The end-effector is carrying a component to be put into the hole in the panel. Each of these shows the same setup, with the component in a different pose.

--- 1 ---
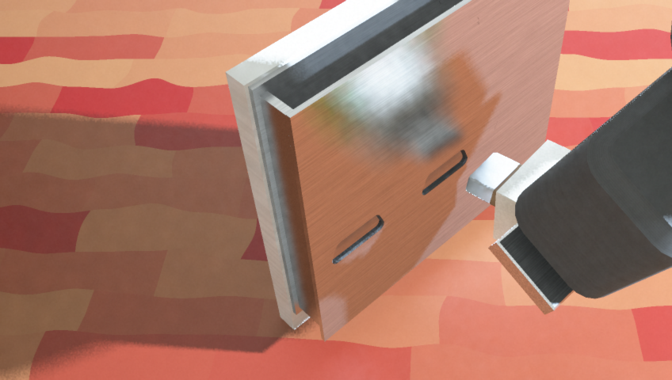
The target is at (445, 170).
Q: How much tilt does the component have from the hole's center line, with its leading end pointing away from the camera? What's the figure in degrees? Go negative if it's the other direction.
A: -1
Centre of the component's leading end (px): (481, 169)
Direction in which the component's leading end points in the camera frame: [-0.74, -0.43, 0.51]

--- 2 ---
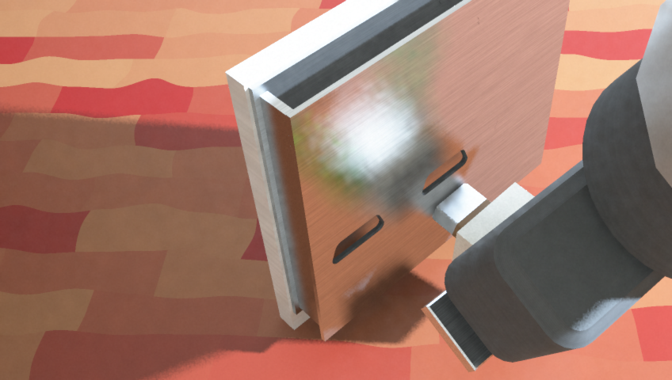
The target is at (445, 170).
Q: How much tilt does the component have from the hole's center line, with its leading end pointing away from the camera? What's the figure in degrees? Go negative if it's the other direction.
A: -5
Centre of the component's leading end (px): (450, 198)
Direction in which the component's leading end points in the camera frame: [-0.68, -0.59, 0.44]

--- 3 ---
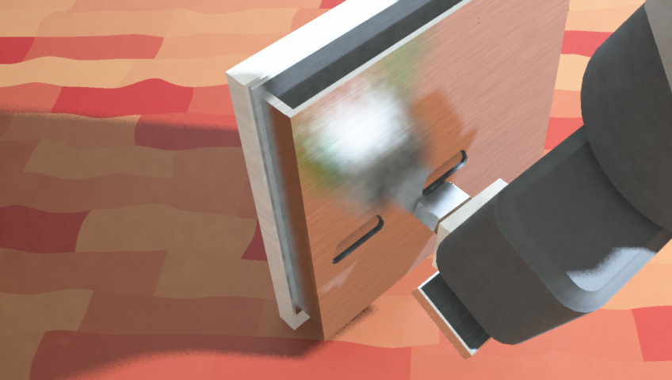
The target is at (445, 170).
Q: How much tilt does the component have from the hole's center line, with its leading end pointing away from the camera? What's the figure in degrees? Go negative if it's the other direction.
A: -3
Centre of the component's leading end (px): (432, 196)
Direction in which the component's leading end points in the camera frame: [-0.67, -0.56, 0.48]

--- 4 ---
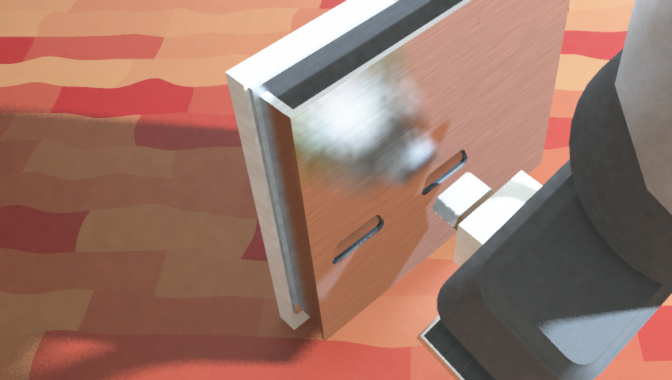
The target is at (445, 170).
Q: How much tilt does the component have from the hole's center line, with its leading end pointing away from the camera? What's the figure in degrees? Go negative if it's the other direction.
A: -4
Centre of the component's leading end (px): (451, 189)
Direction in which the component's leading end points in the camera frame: [-0.68, -0.58, 0.45]

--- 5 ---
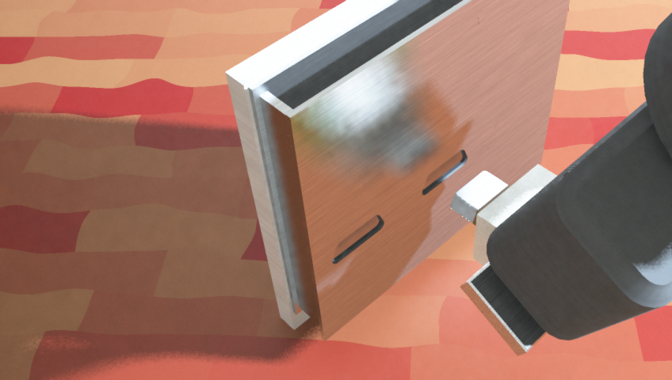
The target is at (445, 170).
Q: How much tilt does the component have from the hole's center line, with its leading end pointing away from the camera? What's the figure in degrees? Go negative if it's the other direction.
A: 0
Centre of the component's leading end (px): (469, 187)
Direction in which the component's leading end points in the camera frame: [-0.68, -0.52, 0.53]

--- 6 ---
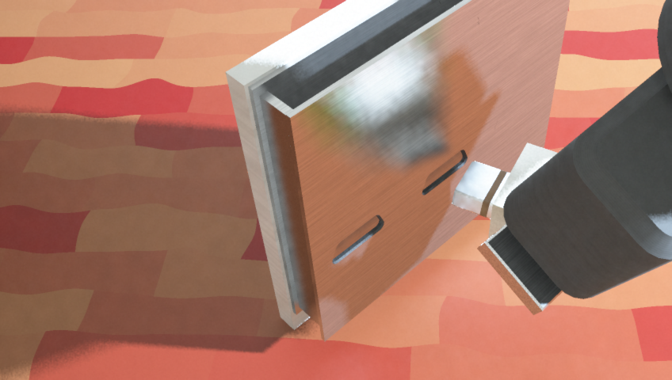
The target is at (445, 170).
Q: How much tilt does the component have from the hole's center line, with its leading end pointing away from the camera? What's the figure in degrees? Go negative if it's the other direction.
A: -11
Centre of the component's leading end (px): (463, 180)
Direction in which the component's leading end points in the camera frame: [-0.87, -0.33, 0.36]
